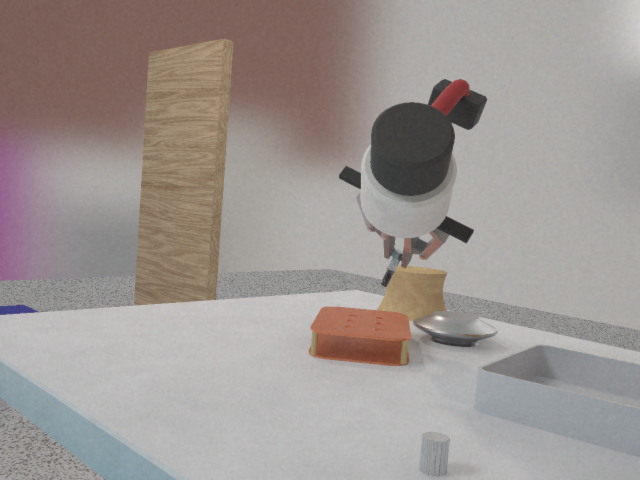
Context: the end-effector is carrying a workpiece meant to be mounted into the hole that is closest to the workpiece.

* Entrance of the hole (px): (379, 317)
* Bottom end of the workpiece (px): (383, 285)
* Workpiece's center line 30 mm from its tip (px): (397, 257)
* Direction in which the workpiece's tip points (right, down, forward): [-0.42, 0.89, 0.19]
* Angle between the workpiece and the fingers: 55°
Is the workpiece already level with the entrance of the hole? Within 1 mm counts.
No
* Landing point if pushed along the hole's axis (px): (380, 317)
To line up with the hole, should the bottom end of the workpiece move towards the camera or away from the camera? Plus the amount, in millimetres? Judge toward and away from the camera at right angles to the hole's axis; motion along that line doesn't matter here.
Unclear from this view: somewhere between 16.0 mm towards and 6.0 mm away. A closer look or another angle would help.
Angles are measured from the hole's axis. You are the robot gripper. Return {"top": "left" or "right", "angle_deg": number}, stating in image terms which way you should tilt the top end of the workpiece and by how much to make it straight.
{"top": "left", "angle_deg": 21}
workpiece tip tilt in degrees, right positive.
-21
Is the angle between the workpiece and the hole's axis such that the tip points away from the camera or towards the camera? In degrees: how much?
Can't tell exactly from this view: somewhere between 0° and 29° away. I'd look again from closer, or from another side.
